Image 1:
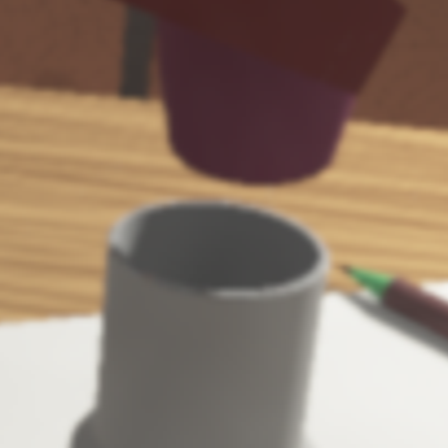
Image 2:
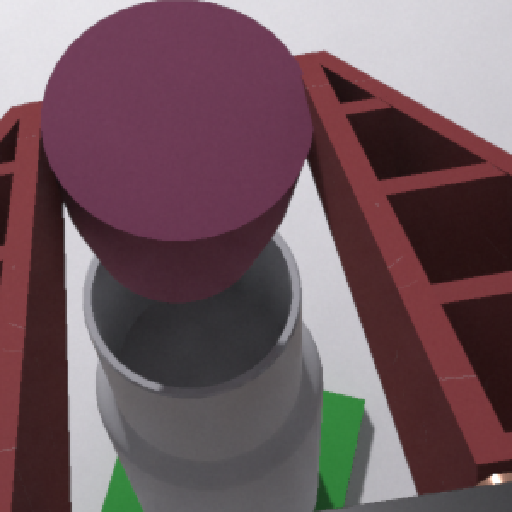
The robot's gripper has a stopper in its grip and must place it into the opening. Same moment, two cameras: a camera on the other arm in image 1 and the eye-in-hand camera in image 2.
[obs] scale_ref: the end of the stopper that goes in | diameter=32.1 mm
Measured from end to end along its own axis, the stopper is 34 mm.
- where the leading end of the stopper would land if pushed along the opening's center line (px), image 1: [240, 238]
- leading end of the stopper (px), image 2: [176, 219]
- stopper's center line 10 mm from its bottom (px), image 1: [257, 88]
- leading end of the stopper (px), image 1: [251, 144]
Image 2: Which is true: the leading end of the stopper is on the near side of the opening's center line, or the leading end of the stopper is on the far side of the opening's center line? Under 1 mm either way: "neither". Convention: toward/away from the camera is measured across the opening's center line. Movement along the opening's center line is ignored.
far side
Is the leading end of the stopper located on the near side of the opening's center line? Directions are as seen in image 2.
no
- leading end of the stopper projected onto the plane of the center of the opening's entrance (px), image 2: [185, 266]
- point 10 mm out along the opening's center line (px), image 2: [185, 265]
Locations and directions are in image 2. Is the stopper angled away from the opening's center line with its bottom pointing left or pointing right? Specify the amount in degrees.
4° left
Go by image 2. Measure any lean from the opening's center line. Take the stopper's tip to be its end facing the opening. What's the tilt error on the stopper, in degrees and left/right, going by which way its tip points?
4° left
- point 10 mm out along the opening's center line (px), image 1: [224, 188]
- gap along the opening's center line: 16.7 mm
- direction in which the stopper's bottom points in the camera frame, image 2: [0.05, 0.40, 0.91]
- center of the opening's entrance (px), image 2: [190, 292]
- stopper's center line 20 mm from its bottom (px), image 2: [176, 162]
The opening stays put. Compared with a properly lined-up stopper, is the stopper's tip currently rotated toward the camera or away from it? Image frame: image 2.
The tip is rotated 5° away from the camera.
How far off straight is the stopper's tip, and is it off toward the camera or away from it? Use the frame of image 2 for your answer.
5°, away from the camera
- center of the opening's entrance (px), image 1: [218, 244]
